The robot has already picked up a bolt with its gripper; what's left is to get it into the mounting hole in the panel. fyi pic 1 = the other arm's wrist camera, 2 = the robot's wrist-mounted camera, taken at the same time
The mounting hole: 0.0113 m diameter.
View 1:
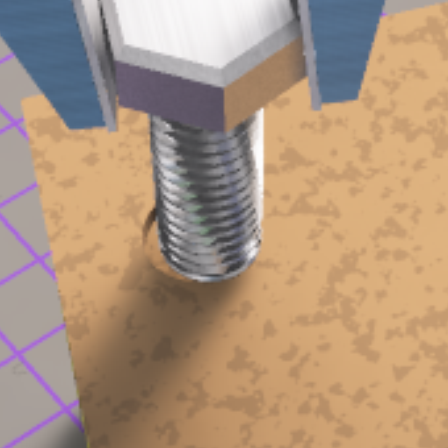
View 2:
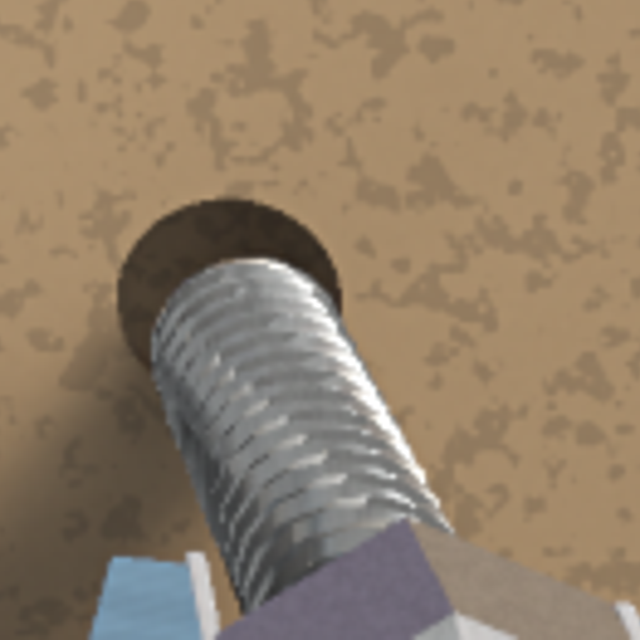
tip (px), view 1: (210, 242)
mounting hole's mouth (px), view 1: (201, 231)
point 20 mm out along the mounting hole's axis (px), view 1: (170, 96)
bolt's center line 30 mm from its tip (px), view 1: (201, 25)
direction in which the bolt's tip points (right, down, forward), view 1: [-0.05, 0.52, 0.86]
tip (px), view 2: (243, 342)
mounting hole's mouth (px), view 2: (228, 302)
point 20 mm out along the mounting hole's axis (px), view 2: (292, 548)
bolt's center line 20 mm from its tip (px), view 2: (360, 603)
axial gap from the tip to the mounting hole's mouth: 0.0006 m
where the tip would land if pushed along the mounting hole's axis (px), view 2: (242, 336)
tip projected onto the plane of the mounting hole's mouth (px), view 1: (211, 246)
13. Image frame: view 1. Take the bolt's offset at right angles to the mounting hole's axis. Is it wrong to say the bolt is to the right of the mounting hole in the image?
No
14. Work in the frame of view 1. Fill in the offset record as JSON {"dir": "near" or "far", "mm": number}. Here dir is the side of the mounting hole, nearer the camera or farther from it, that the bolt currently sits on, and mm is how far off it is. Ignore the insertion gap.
{"dir": "near", "mm": 1.9}
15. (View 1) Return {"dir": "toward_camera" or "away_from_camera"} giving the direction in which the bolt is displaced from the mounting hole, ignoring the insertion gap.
{"dir": "toward_camera"}
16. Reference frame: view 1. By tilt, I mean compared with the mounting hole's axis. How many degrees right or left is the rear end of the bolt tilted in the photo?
6° right.
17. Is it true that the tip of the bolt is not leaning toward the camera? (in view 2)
No
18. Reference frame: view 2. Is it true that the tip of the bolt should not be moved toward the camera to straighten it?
Yes
